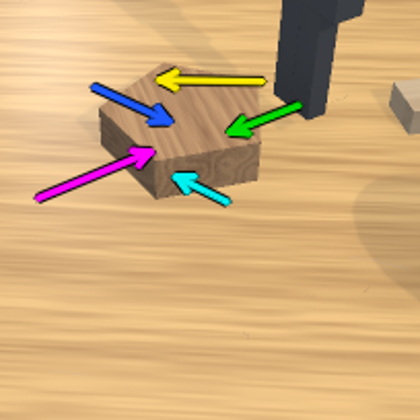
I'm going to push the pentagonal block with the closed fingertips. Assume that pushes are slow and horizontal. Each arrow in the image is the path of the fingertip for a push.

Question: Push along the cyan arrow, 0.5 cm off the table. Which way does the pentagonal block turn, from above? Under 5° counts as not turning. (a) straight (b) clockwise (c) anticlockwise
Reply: b
